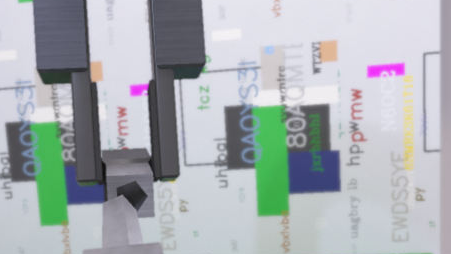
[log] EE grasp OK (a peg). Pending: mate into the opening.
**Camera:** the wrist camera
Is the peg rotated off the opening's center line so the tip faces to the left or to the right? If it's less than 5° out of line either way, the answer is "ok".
ok
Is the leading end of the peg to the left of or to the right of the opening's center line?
Left
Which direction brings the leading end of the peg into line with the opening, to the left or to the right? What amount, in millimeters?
4.4 mm right
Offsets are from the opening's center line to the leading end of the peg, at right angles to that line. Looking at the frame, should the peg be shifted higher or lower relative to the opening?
Higher
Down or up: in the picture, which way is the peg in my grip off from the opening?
down
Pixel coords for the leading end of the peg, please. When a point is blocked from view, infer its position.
x=118, y=211
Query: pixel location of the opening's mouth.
x=130, y=196
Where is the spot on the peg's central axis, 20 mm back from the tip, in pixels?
x=119, y=229
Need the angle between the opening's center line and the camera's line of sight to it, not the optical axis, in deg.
12
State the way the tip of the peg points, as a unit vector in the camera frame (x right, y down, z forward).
[-0.10, -0.23, 0.97]
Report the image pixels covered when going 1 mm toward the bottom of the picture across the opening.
3.1
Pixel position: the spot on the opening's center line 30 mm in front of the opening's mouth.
x=135, y=219
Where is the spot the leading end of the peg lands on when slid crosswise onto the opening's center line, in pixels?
x=133, y=206
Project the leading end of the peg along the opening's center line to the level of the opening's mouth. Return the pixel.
x=117, y=201
